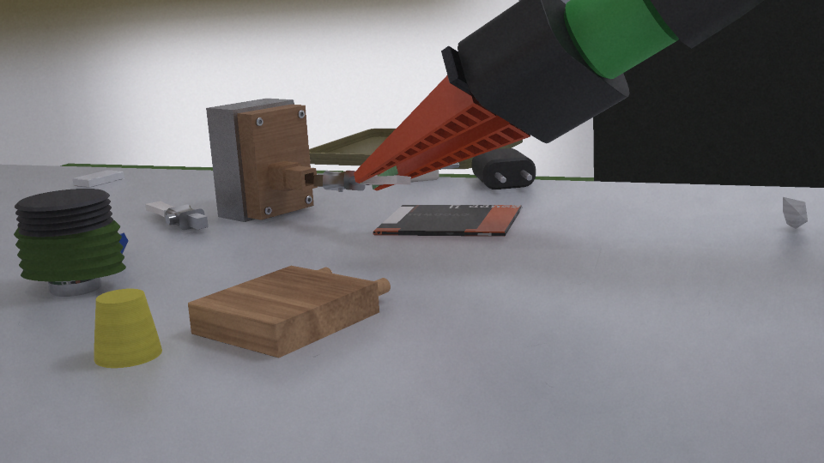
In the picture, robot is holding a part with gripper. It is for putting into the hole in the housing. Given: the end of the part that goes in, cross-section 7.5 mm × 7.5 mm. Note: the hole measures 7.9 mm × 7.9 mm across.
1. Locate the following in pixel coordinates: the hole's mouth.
(309, 179)
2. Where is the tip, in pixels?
(318, 180)
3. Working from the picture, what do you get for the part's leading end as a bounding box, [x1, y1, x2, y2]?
[313, 174, 322, 187]
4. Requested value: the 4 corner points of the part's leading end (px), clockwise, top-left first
(313, 174), (322, 175), (322, 187), (313, 186)
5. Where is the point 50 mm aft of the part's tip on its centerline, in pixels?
(371, 180)
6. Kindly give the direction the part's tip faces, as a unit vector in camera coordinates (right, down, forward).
[-0.72, -0.03, 0.70]
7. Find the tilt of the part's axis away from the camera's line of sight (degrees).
40.3°
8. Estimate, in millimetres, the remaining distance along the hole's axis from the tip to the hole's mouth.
8.1 mm
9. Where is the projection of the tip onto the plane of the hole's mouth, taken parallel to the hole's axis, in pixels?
(309, 179)
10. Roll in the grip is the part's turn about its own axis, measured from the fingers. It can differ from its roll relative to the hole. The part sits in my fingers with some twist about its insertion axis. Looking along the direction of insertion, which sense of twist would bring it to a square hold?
Clockwise
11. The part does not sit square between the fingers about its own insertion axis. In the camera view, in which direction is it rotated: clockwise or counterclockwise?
Counterclockwise
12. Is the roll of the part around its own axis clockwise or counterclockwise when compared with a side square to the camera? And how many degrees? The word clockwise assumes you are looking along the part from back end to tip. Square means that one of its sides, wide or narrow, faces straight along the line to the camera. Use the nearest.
Clockwise, 4.3°
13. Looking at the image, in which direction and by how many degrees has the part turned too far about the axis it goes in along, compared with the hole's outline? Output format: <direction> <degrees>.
clockwise 14.6
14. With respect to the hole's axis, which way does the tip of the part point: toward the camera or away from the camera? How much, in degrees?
Away, 2.2°
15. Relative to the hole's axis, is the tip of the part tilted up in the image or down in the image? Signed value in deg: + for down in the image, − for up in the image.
5.6
